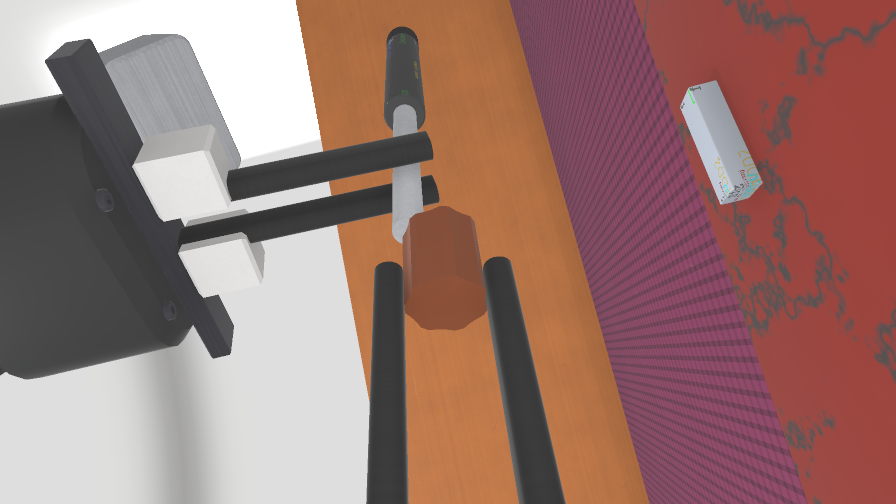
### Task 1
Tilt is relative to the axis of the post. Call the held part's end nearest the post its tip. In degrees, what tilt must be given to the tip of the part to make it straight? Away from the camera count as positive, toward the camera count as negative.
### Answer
+7°
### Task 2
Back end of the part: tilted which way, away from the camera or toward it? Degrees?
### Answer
Away from the camera, 7°
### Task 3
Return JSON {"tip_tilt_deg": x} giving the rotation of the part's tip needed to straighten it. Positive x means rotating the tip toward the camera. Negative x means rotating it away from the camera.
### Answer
{"tip_tilt_deg": -7}
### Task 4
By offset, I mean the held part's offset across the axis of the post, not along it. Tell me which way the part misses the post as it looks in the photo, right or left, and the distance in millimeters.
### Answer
Right, 7.2 millimeters
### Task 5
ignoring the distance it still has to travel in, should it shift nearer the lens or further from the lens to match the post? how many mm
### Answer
nearer the lens, 0.8 mm
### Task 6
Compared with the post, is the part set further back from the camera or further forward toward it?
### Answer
Further back
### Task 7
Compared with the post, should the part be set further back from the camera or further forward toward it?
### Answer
Further forward
